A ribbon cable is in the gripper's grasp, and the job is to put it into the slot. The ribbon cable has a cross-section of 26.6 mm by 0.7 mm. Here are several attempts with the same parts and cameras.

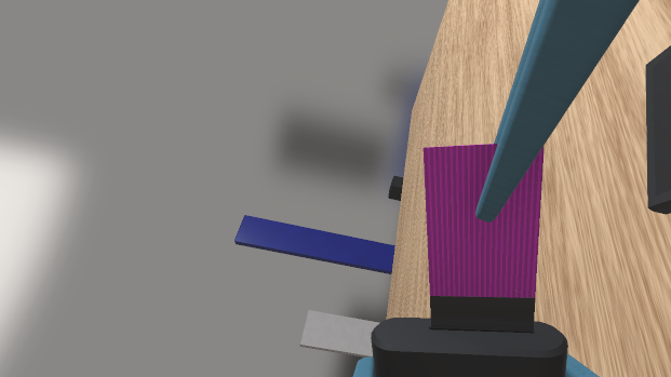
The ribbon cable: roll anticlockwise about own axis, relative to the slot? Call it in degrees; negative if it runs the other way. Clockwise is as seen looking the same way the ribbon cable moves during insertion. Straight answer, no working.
0
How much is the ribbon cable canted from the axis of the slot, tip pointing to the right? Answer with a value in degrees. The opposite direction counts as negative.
0

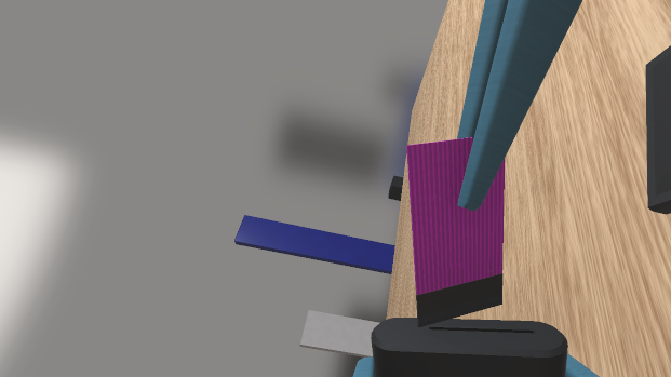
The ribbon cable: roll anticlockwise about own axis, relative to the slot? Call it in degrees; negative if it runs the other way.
29
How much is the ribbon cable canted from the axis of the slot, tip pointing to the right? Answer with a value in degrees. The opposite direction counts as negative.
0

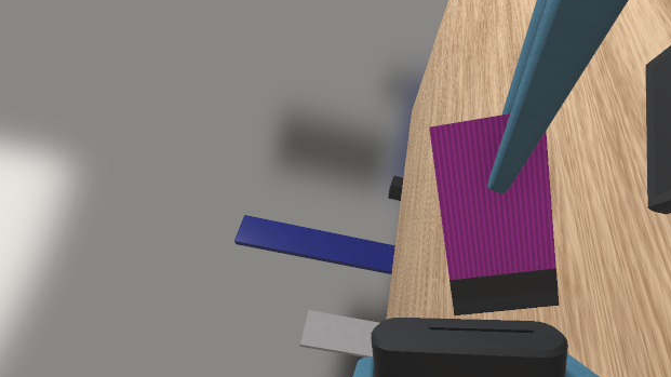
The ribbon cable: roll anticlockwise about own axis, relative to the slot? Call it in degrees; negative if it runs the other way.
5
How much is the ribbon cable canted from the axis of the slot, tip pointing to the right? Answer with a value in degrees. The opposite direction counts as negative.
6

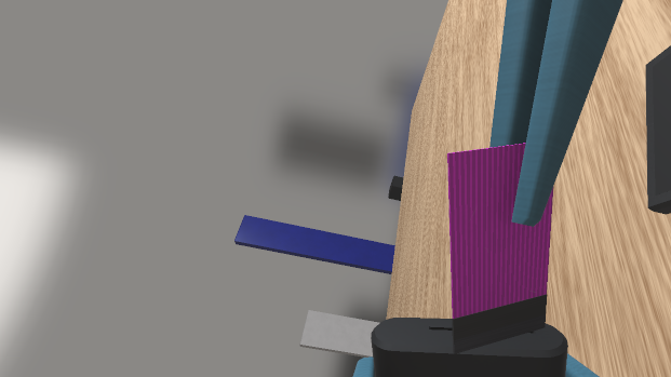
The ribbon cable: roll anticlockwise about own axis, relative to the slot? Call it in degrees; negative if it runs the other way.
27
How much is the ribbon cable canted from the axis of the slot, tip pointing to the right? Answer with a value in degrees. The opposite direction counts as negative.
0

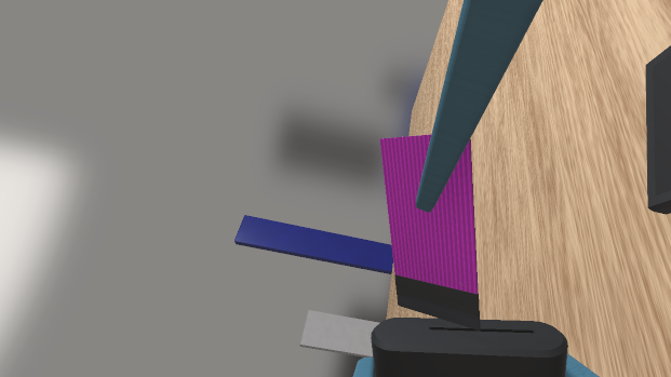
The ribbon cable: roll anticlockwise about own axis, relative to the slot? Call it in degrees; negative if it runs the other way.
-31
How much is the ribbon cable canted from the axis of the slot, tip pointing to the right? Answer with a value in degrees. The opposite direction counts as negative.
2
